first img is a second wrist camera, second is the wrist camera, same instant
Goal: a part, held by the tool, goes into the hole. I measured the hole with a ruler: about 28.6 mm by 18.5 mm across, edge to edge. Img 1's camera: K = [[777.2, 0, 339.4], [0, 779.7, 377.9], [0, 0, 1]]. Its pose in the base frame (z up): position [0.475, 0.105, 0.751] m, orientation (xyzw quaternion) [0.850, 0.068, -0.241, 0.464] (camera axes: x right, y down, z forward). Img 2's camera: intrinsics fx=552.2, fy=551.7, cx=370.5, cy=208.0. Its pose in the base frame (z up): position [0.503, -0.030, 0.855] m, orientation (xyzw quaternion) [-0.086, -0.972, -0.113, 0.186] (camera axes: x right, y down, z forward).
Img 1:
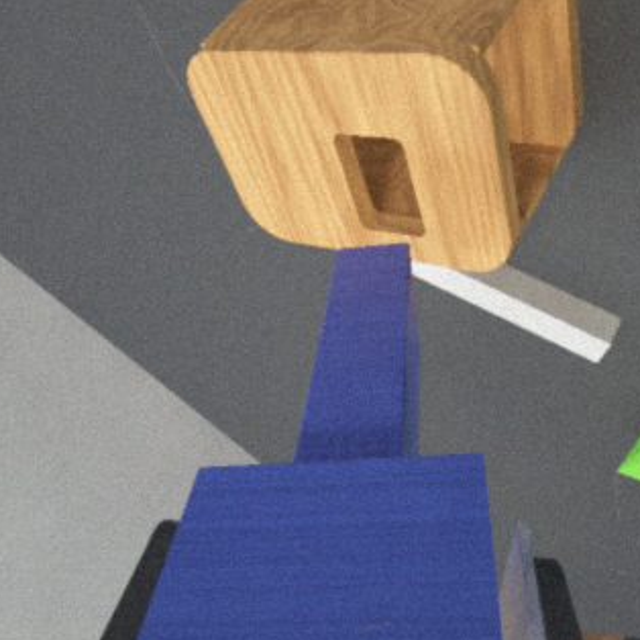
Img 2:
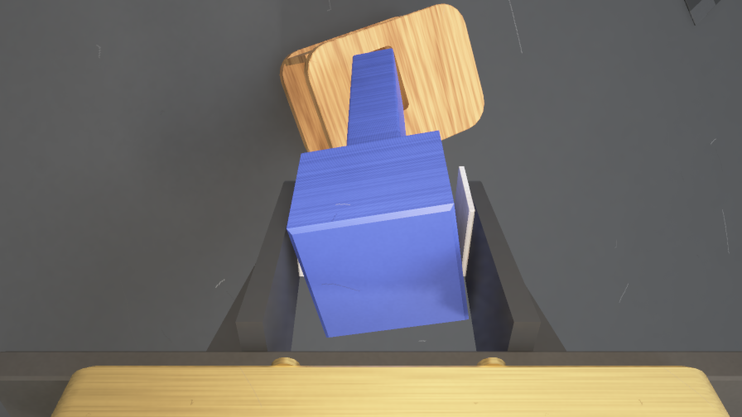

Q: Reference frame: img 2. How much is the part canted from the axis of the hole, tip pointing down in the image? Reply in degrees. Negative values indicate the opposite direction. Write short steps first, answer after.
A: Tip at (378, 82)
50 mm back along its center line: (380, 151)
If it were straight, that would be at (445, 79)
The difference has a component of 68.8 px down in the image
At about 3.37 px/mm, that's 68.8 / 3.37 = 20.4 mm
Its back end leans asin(20.4 / 50) = 24° that way, so its tip points up in the image
Answer: -24
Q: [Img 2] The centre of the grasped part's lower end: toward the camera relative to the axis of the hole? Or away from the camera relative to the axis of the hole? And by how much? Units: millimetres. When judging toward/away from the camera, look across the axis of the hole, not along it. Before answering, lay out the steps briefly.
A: Img 2: tip at (378, 82), hole at (382, 83)
Img 1: tip at (379, 298), hole at (380, 187)
Let g be the gap along the axis, d the offset away from img 2's camera, and s the offset downward in img 2
s ≈ -0.4 mm
In img 2 it looks -1.6 mm out along the axis: 0.4 g + 0.92 d = -1.6
In img 1 it looks 18.6 mm out along the axis: 0.77 g + 0.26 d - 0.59 s = 18.6
Solving: g = 28.6 mm, d = -14.2 mm
Answer: 14.2 mm toward
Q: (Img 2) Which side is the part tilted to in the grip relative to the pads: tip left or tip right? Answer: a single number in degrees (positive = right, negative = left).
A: 0
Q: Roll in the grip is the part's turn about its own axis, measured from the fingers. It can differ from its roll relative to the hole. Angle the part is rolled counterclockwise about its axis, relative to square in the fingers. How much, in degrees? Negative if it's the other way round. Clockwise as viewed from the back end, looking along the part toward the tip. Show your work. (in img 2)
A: Across its tip, its midline runs from (361, 85) to (396, 79)
Square in the fingers, that would run from (360, 82) to (396, 82)
So it's rolled about 11° counterclockwise
Answer: 11
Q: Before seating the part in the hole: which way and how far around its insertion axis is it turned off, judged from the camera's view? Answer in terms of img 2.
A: clockwise 3°
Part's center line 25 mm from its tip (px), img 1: (374, 361)
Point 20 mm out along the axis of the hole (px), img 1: (340, 245)
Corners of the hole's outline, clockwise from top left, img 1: (330, 133), (401, 138), (427, 238), (362, 228)
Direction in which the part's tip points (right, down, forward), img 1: [0.09, -0.56, 0.82]
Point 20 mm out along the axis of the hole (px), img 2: (402, 82)
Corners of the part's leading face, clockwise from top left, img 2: (354, 56), (391, 49), (401, 107), (367, 113)
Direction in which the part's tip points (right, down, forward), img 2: [0.00, -0.60, 0.80]
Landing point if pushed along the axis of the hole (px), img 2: (351, 84)
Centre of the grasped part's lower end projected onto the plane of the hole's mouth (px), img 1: (436, 208)
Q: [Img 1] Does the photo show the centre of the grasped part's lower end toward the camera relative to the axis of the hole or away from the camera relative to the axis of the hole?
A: Toward
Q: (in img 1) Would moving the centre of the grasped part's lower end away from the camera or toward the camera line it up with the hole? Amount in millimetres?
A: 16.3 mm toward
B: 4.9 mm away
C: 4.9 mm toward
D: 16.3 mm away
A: B
